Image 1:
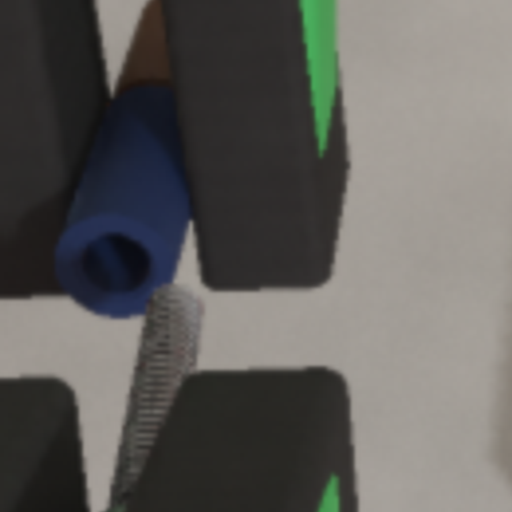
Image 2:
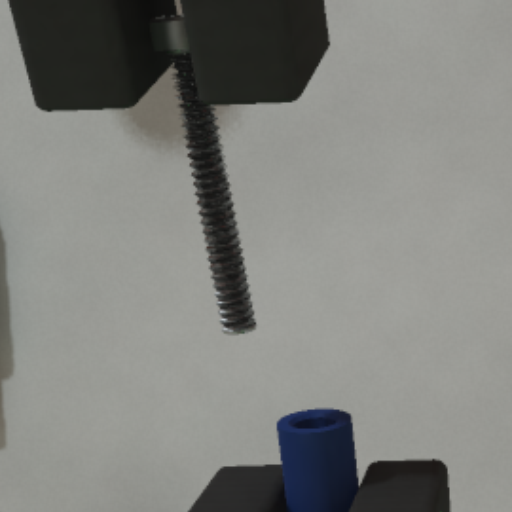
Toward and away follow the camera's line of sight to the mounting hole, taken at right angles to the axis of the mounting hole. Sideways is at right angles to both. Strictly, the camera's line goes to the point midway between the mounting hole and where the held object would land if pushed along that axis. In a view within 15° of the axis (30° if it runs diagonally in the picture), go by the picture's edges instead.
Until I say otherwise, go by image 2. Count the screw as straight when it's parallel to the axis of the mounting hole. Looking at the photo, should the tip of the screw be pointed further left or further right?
It should be pointed further left.
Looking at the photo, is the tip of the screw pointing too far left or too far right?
It's pointing too far right.
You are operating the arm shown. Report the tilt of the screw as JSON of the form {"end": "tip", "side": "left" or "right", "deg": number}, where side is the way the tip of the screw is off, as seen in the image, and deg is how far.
{"end": "tip", "side": "right", "deg": 3}
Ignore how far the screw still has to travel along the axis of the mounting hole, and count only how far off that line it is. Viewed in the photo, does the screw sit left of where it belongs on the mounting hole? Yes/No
Yes
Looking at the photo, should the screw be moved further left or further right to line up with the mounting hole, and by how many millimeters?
Further right, 7 mm
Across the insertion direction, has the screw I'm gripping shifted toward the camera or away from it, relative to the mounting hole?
It has shifted toward the camera.
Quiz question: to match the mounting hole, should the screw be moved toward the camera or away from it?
Away from it
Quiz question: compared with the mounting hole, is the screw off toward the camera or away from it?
Toward it
